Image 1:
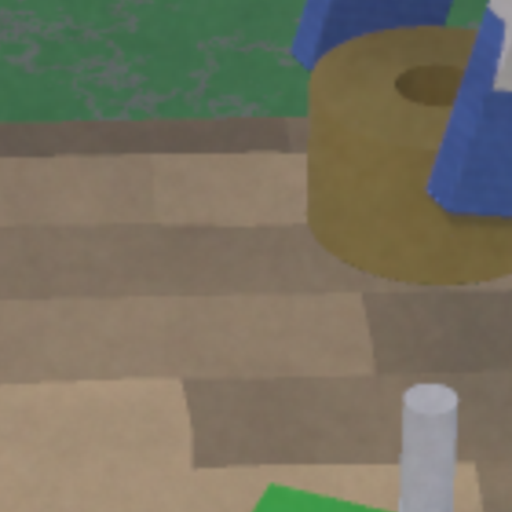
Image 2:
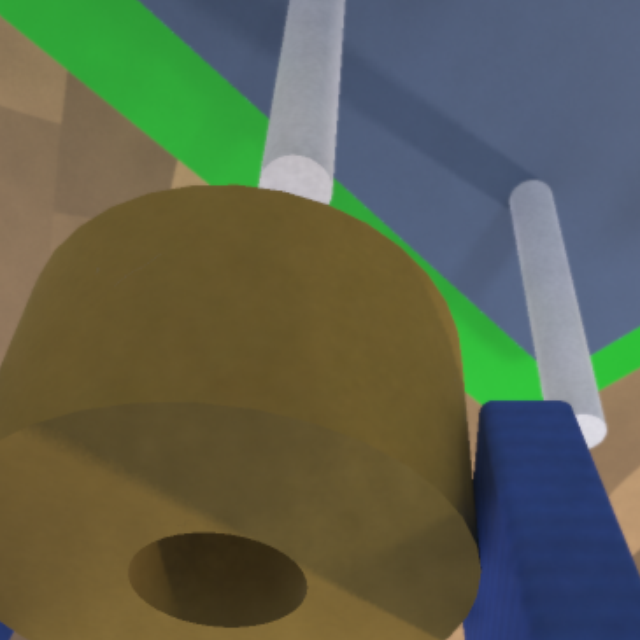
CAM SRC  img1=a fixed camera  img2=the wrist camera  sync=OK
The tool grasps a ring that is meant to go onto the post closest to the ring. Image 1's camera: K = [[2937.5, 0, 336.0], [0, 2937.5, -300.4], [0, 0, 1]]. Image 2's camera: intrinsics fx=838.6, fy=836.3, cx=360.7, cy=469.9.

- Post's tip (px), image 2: (295, 188)
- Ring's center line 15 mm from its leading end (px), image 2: (228, 513)
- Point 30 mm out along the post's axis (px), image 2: (272, 385)
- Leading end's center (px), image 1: (433, 217)
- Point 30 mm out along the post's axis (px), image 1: (438, 217)
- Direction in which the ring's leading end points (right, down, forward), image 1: [-0.03, 0.93, 0.35]
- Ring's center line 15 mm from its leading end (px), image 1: (437, 124)
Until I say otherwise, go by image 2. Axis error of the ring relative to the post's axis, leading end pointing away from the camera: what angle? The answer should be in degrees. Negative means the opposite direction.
0
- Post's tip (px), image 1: (430, 398)
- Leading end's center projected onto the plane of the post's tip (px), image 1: (426, 390)
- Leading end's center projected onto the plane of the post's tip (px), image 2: (275, 186)
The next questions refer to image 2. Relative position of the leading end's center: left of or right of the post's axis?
Left
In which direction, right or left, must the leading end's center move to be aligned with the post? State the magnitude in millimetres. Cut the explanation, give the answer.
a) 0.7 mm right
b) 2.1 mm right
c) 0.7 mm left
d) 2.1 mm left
b
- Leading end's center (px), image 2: (249, 372)
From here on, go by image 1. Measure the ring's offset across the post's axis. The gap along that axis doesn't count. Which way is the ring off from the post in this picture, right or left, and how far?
Left, 0.7 mm
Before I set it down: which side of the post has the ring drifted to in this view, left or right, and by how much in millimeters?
Left, 0.7 millimeters
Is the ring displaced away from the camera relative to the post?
Yes
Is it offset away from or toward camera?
Away
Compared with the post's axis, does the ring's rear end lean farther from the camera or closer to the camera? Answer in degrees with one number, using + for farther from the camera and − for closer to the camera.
0
